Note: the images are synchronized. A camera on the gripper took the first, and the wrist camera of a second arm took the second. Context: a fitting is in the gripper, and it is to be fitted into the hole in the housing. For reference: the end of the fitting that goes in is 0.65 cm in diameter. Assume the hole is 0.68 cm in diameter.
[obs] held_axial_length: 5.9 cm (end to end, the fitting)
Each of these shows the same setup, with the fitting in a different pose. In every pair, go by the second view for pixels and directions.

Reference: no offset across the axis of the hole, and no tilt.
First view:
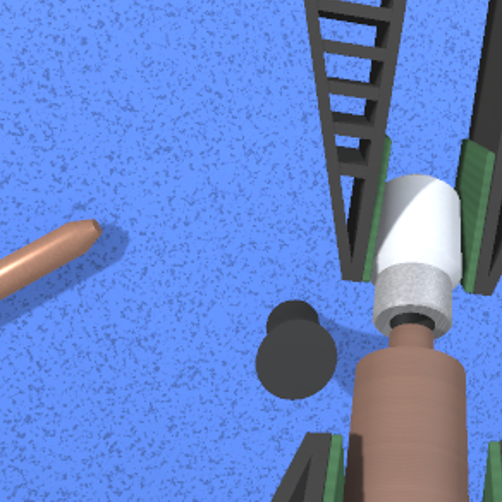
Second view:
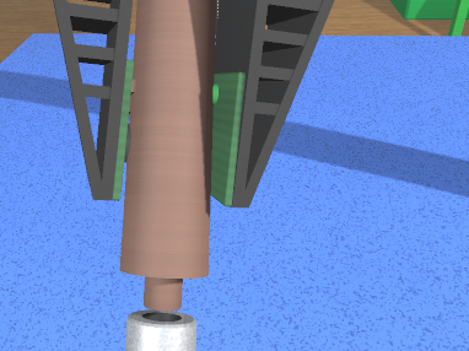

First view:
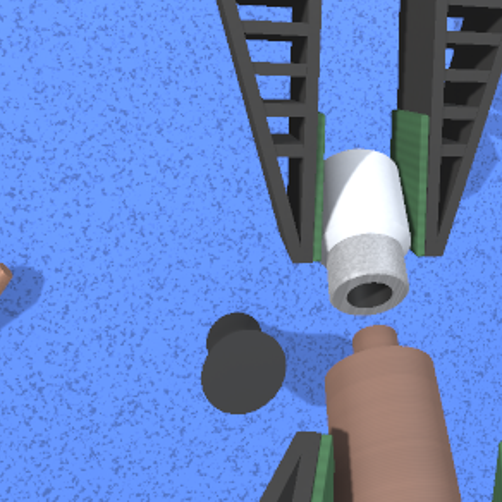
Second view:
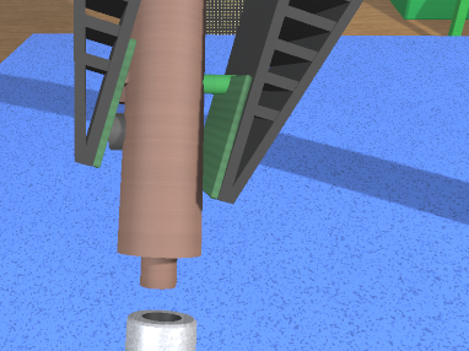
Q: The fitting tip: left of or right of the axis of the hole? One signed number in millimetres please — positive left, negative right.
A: 0.9
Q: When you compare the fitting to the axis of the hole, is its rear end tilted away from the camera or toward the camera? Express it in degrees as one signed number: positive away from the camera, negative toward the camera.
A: 0
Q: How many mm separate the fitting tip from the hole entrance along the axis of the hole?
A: 4.3 mm

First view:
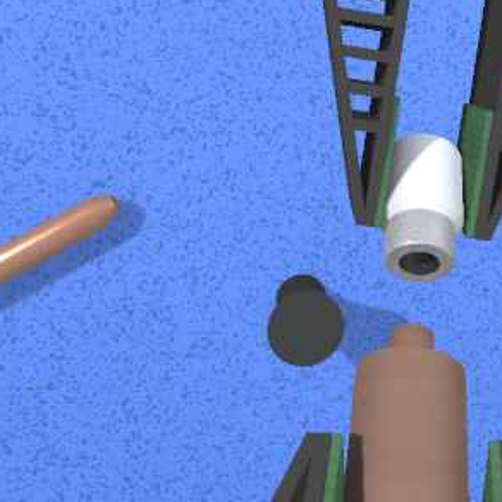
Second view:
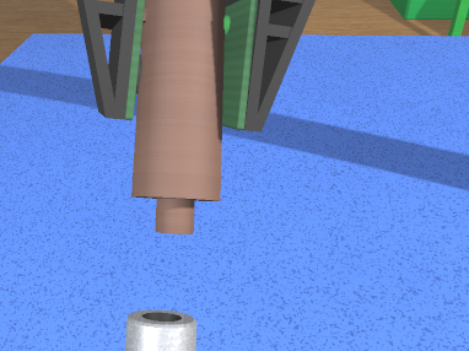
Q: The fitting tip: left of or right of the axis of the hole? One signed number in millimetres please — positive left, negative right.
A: -1.4
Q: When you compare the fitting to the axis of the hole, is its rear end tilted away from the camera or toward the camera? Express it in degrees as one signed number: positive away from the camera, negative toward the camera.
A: 0
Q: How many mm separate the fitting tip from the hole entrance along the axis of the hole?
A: 13.9 mm

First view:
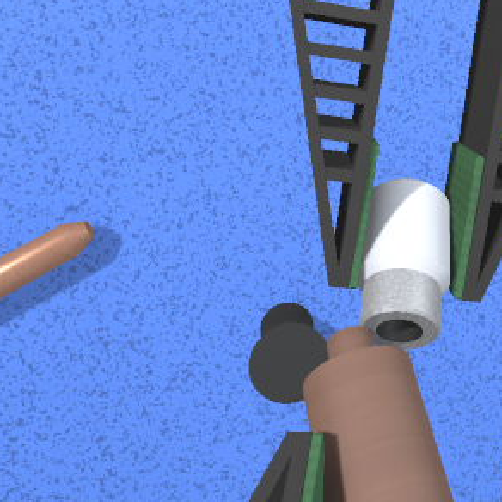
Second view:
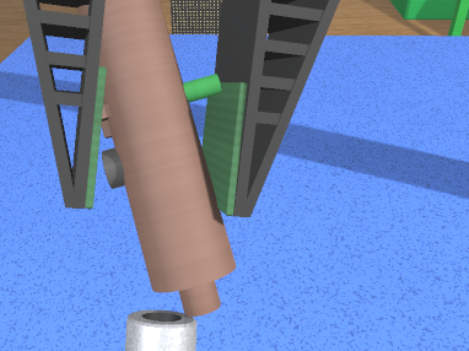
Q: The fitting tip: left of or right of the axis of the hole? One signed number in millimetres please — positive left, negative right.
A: -7.0
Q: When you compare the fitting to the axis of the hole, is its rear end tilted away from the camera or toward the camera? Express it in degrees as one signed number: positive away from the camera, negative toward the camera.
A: -5
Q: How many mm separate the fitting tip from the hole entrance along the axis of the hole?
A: 1.1 mm
